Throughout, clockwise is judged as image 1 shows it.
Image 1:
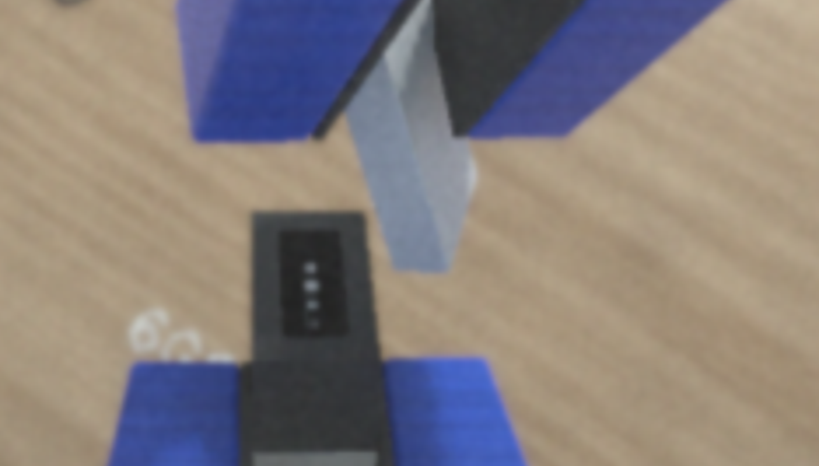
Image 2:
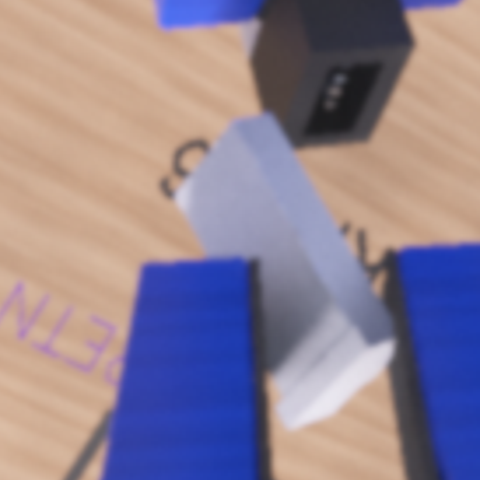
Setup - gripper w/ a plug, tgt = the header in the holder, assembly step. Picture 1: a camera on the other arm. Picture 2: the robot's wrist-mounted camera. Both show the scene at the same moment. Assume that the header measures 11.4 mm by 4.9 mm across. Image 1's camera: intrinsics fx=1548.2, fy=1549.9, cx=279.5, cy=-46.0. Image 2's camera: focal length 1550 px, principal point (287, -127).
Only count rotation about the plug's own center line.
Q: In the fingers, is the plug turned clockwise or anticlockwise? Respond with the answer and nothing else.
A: Clockwise
